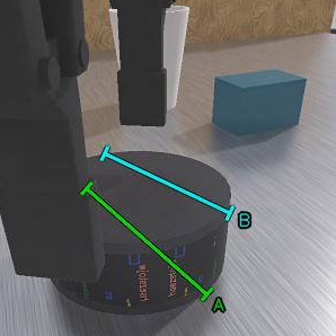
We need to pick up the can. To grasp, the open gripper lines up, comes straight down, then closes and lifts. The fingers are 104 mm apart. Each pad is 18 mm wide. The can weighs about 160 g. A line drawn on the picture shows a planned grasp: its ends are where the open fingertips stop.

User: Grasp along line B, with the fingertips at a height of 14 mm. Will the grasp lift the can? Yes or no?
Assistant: No
